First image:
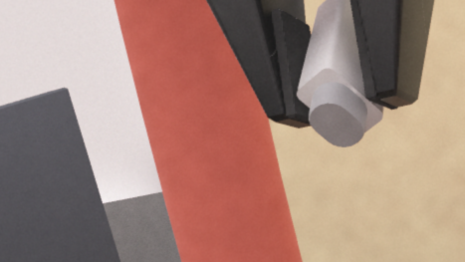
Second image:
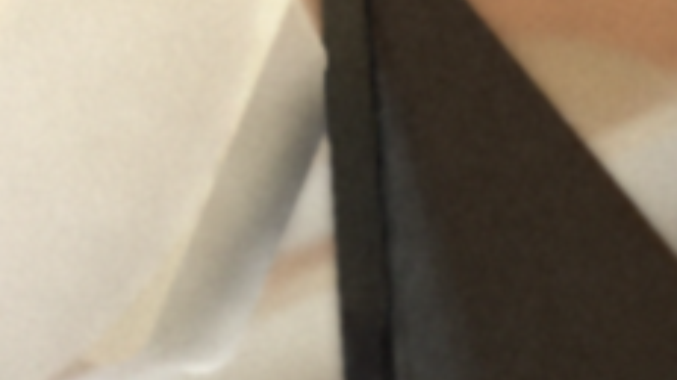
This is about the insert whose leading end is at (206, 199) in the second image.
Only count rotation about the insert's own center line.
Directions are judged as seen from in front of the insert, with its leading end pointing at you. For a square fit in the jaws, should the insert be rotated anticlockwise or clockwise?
Clockwise
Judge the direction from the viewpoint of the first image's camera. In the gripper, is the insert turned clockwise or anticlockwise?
Anticlockwise
